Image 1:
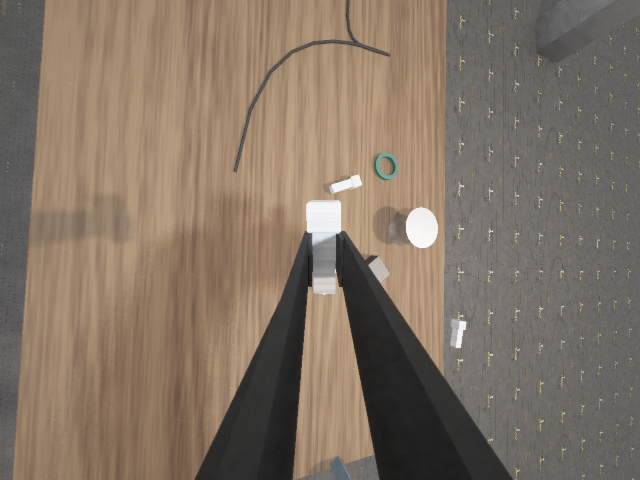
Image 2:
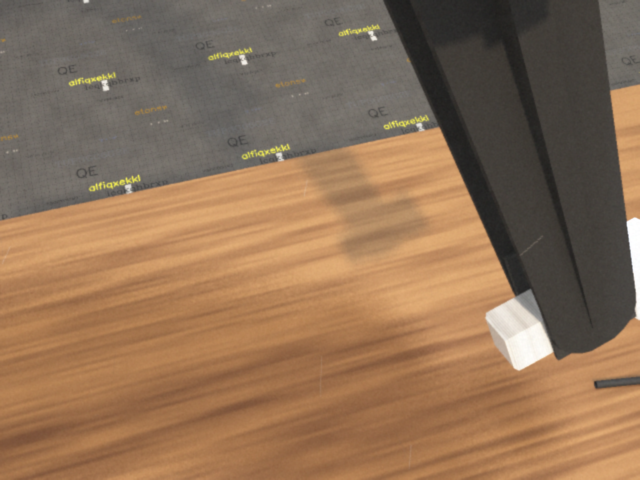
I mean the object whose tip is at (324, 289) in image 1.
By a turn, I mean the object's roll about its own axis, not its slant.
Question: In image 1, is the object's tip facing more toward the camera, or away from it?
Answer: away
